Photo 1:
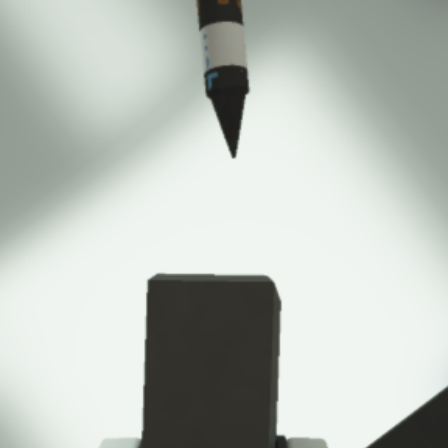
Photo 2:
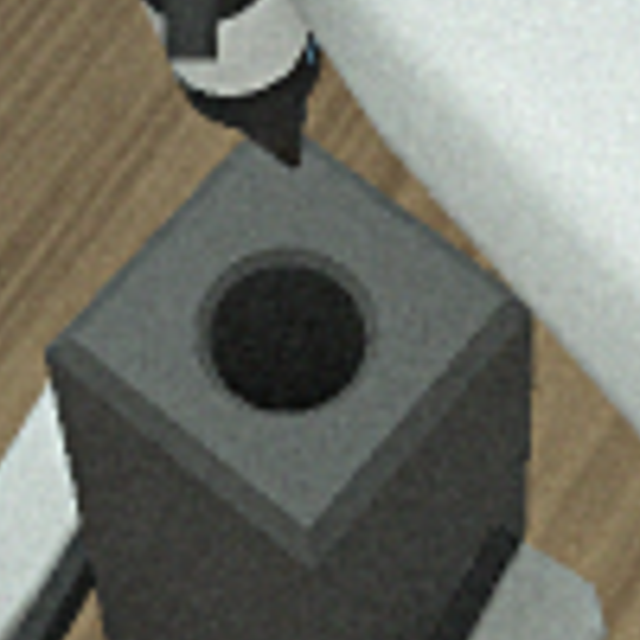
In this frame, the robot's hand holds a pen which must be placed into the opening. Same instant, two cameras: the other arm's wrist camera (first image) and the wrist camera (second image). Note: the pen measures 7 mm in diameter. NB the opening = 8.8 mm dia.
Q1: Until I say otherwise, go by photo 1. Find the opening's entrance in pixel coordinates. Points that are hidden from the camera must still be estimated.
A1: [221, 282]

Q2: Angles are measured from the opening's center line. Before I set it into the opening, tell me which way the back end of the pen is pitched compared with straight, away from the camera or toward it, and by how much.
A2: Toward the camera by 6°

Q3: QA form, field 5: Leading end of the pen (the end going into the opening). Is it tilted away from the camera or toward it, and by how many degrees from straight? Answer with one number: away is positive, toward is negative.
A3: 6°

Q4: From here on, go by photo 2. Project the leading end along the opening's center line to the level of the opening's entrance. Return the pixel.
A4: [307, 344]

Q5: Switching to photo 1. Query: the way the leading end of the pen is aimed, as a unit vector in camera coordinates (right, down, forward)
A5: [0.10, 0.99, 0.11]

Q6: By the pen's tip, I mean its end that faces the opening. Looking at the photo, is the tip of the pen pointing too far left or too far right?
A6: It's pointing too far right.

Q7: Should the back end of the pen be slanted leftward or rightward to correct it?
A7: It should be slanted rightward.

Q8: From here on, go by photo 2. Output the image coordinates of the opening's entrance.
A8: [286, 332]

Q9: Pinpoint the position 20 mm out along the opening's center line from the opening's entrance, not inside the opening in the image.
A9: [271, 151]

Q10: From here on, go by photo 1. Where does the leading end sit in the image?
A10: [234, 157]

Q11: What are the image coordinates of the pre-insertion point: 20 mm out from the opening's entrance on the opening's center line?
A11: [225, 159]

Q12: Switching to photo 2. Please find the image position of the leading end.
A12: [293, 162]

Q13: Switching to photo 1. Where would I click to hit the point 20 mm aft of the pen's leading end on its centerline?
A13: [221, 28]

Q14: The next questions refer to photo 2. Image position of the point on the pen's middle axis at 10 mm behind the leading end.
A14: [251, 63]

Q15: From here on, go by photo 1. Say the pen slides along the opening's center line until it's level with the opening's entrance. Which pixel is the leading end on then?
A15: [229, 283]

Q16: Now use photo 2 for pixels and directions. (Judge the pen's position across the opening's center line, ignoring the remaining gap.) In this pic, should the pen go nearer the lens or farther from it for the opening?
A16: Farther

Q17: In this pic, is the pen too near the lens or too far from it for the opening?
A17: Too near
